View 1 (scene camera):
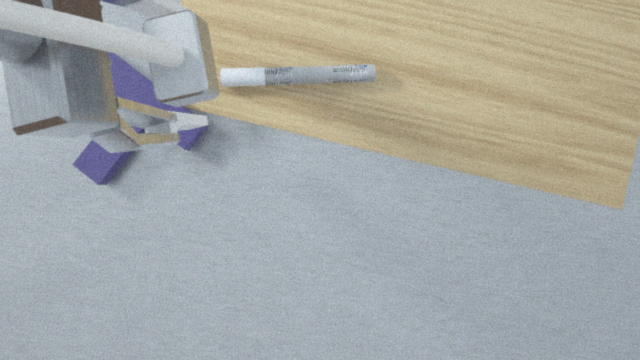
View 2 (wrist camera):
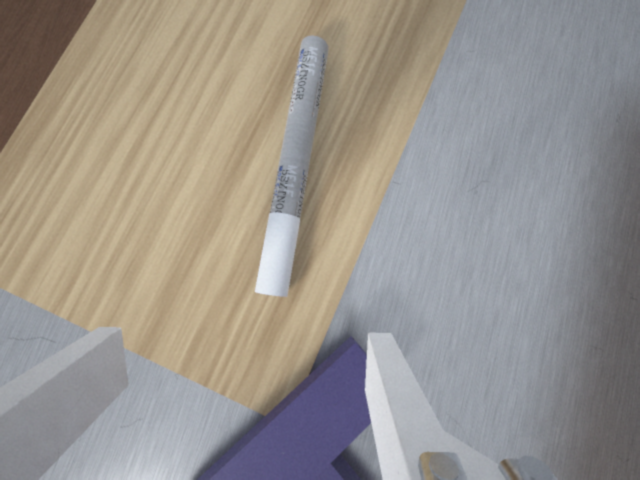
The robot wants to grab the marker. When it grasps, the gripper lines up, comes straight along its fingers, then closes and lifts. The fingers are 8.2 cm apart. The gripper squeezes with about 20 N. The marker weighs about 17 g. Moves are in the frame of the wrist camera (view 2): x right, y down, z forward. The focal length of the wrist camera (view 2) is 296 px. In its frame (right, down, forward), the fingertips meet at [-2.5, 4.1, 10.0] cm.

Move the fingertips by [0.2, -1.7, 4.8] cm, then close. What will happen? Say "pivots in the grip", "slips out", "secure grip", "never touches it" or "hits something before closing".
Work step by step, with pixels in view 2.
Open fingertips: [191, 284] and [354, 287]
Their height above the table: 0.9 cm
Way in: clear.
The fingers overlap it by 0.8 cm from their tips.
Width at the pads: 1.6 cm
Once gripped, the pads press on it about 10° from head-on.
Weight: about 17 g
Center of mass: [294, 163]
The pads can hold that.
Answer: secure grip

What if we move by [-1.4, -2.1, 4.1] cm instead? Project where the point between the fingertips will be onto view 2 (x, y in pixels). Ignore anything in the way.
[238, 280]

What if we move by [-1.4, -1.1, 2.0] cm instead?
[223, 312]

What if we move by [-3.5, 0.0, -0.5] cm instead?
[131, 366]

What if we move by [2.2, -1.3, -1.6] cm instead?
[308, 338]

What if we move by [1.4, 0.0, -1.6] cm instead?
[280, 383]
